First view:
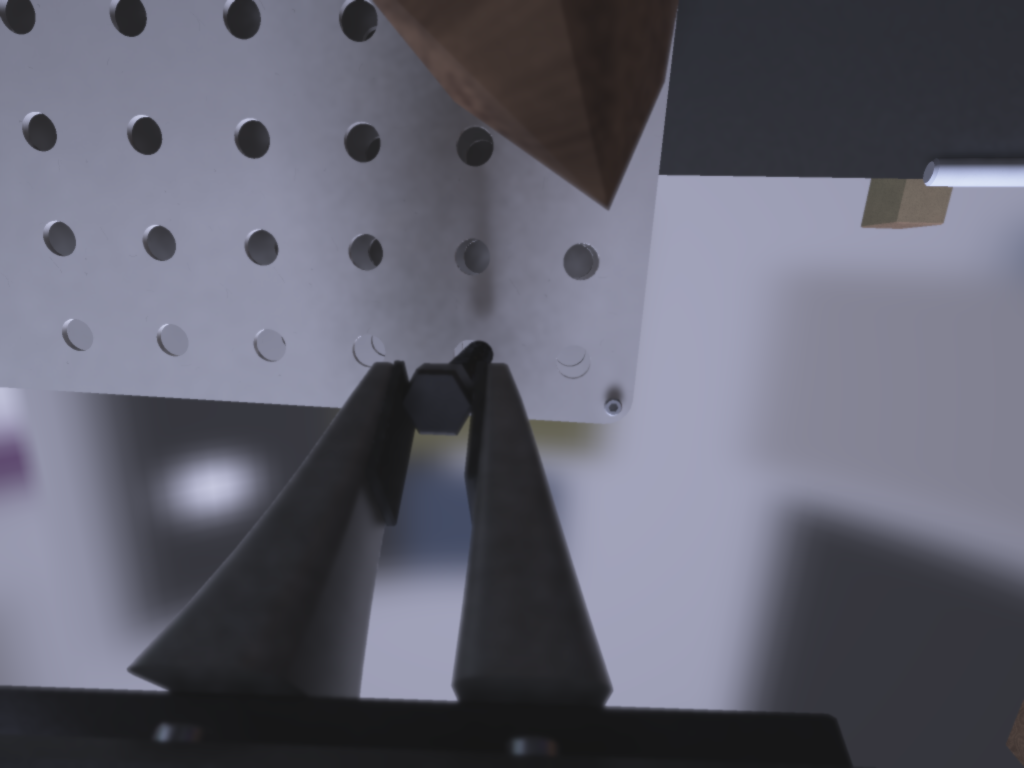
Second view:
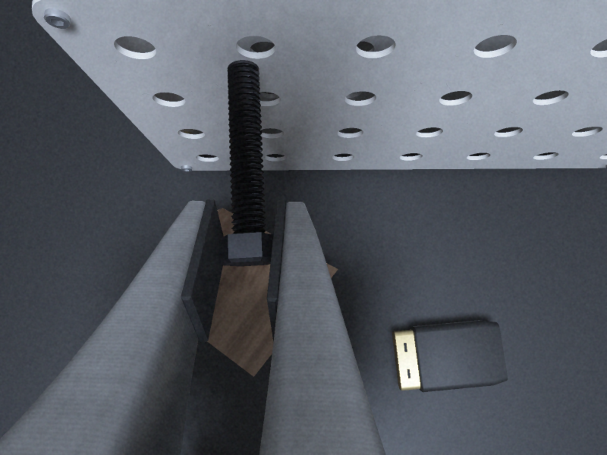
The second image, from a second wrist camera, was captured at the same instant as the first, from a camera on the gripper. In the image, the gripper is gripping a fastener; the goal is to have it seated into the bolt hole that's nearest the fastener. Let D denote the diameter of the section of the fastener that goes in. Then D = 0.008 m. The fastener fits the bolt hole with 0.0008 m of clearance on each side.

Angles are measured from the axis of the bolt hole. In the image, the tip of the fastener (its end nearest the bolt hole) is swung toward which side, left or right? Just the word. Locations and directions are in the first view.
right

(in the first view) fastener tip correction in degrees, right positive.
-3

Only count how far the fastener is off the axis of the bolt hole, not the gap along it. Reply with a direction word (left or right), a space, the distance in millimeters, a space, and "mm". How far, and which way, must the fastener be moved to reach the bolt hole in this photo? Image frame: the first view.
left 3.3 mm

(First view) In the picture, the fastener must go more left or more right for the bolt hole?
More left

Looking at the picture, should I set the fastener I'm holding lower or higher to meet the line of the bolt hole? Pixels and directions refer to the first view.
lower
